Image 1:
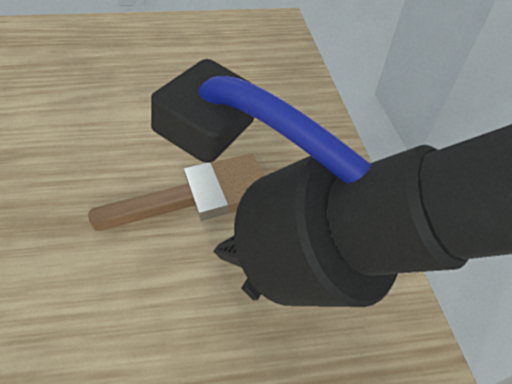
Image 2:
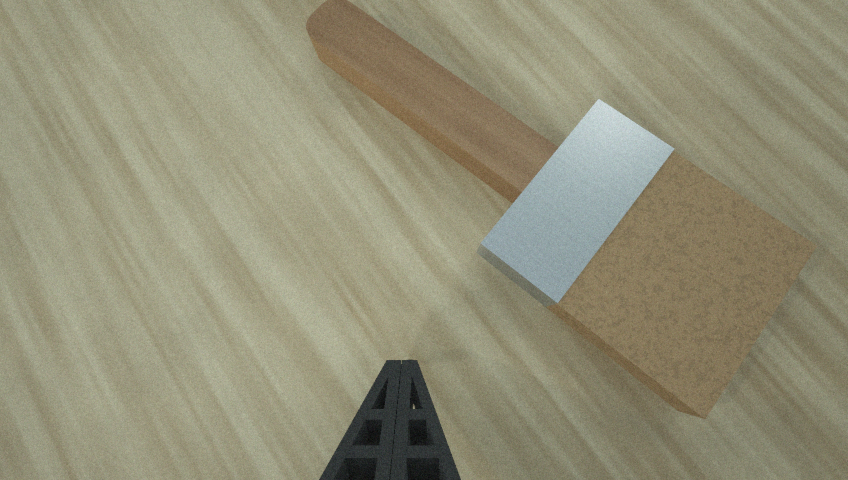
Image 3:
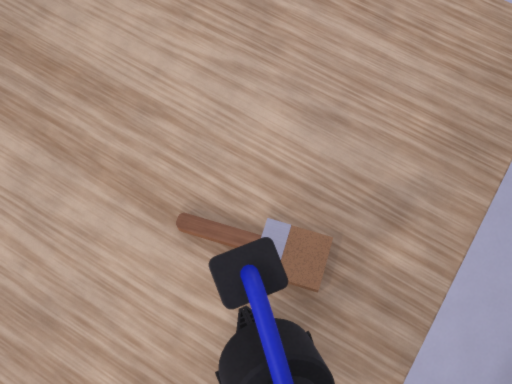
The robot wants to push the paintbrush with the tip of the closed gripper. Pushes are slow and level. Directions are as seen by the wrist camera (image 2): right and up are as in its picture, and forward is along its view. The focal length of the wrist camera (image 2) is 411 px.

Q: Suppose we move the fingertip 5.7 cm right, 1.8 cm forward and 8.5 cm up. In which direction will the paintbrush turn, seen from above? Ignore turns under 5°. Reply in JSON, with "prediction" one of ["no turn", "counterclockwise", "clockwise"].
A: {"prediction": "clockwise"}

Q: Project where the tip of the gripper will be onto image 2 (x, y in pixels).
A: [586, 86]

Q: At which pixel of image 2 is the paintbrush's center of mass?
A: [558, 192]
